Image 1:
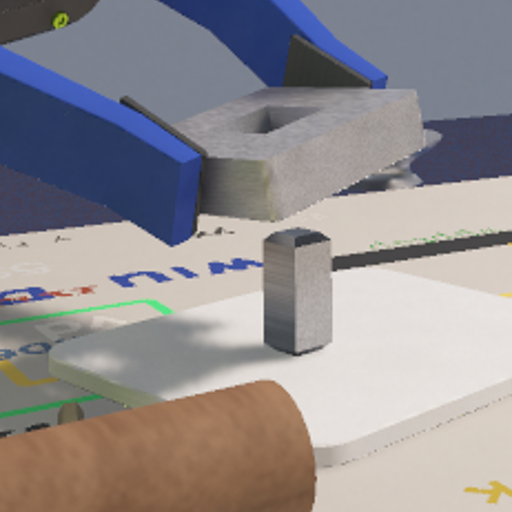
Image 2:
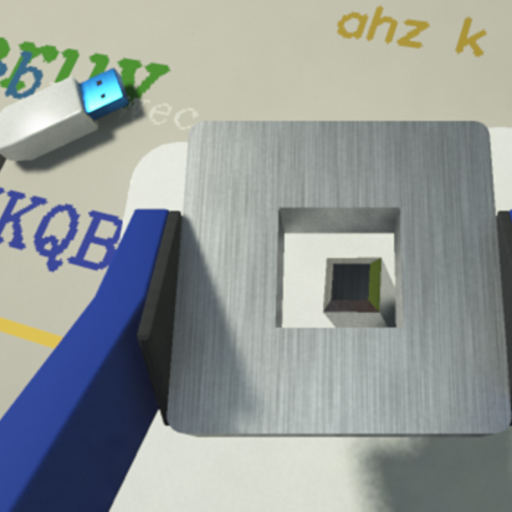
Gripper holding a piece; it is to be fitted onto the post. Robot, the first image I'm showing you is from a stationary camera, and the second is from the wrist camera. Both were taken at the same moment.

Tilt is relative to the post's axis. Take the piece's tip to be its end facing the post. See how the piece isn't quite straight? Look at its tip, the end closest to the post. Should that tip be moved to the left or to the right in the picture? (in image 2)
Right

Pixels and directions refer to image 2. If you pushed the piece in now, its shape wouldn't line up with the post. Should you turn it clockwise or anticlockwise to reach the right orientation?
Turn it clockwise.

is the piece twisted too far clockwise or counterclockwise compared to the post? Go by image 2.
counterclockwise

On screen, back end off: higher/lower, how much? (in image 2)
Lower, 4°

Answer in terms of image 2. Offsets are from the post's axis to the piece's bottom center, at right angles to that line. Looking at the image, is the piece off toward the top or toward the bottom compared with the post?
It's off toward the bottom of the image.

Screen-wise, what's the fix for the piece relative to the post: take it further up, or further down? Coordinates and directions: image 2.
Take it further up on the screen.
